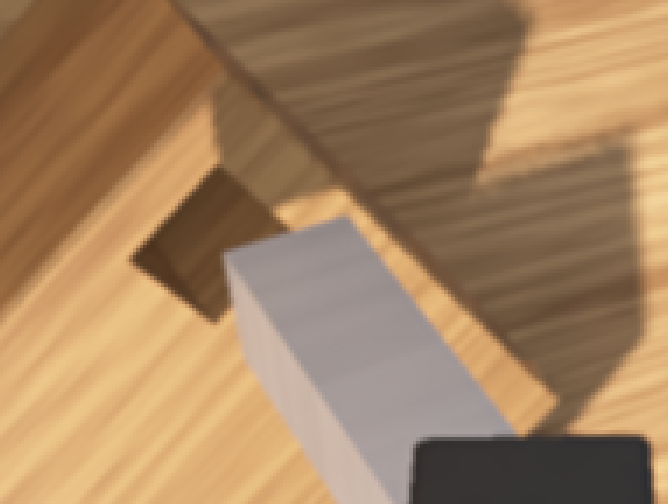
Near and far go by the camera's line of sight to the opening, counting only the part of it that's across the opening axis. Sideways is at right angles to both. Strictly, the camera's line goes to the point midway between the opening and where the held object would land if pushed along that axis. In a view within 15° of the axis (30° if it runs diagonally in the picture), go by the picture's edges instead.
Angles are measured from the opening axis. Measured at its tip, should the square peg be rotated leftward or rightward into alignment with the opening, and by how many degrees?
Leftward, 2°
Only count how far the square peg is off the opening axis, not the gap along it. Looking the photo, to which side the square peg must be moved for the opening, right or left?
Left
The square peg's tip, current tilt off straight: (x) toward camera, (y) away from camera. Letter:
x
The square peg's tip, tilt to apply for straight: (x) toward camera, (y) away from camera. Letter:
y
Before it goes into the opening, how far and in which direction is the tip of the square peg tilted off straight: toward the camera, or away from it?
2° toward the camera
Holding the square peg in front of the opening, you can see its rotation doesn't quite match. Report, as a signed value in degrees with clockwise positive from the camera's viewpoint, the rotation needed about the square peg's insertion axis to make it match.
-34 degrees
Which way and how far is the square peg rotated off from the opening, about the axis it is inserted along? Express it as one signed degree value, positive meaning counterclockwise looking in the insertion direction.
-34°
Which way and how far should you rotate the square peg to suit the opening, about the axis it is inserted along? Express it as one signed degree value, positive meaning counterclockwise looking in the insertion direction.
+34°
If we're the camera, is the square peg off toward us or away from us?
away from us
